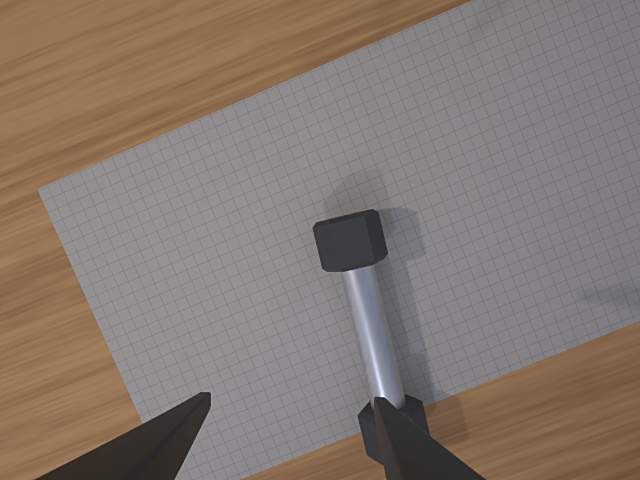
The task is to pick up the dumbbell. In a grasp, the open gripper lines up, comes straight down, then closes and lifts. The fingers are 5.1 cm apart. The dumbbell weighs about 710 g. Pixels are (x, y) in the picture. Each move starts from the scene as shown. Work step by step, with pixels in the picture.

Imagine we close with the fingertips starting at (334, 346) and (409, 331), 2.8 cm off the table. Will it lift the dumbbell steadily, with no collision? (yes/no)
Way in: clear.
The fingers overlap it by 0.4 cm from their tips.
They meet a corner or a slope.
That's too steep for friction to hold.
Answer: no

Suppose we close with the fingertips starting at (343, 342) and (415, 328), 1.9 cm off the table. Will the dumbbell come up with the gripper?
Way in: clear.
The fingers overlap it by 1.3 cm from their tips.
Width at the pads: 2.3 cm
Once gripped, the pads press on it head-on.
Weight: about 710 g
Center of mass: (372, 335), 0.1 cm horizontally from the middle of where it's gripped
The pads can hold that.
Answer: Yes.

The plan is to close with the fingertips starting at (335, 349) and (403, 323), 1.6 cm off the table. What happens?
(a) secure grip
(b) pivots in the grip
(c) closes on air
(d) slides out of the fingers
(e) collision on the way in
Way in: clear.
The fingers overlap it by 1.6 cm from their tips.
Width at the pads: 2.5 cm
Once gripped, the pads press on it about 10° from head-on.
Weight: about 710 g
Center of mass: (372, 335), 0.1 cm horizontally from the middle of where it's gripped
The pads can hold that.
Answer: a
